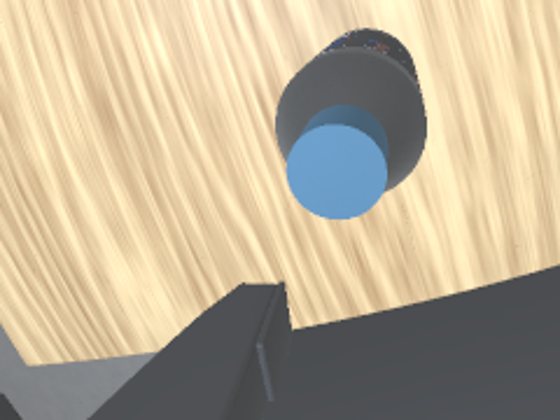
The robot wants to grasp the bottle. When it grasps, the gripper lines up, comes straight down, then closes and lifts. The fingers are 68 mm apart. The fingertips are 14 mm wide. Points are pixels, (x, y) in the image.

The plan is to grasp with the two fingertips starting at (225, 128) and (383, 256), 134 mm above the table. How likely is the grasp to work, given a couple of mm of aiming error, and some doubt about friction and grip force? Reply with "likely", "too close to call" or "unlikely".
unlikely
